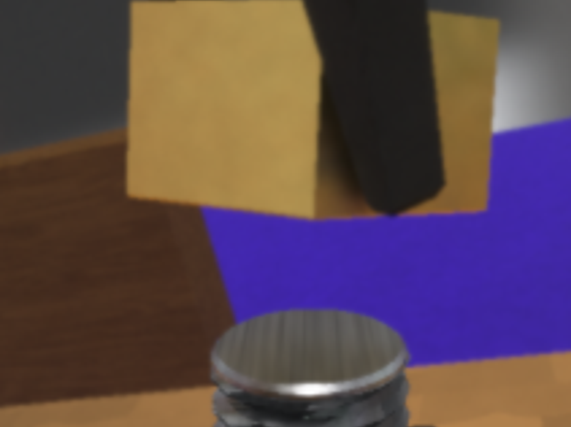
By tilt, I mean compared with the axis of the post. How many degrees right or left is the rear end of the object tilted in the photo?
4° right.
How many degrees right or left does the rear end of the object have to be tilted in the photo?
4° left.
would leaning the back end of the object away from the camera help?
no
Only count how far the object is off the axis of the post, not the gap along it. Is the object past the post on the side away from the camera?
Yes
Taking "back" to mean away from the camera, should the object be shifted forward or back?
forward
